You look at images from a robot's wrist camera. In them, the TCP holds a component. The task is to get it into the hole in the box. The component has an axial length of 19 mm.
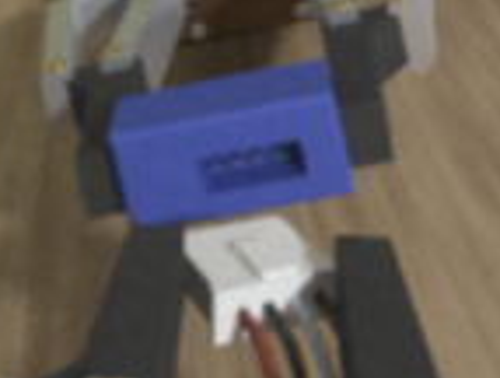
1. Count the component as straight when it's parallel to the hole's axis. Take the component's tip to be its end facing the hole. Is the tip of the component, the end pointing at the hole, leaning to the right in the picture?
No
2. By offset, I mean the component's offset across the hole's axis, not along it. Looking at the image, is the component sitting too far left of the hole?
Yes
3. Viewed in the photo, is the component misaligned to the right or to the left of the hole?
Left
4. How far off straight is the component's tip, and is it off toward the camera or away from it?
8.1°, away from the camera
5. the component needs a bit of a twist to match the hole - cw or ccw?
ccw
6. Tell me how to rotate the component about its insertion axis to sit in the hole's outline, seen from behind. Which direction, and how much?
Counterclockwise, 15.5 degrees
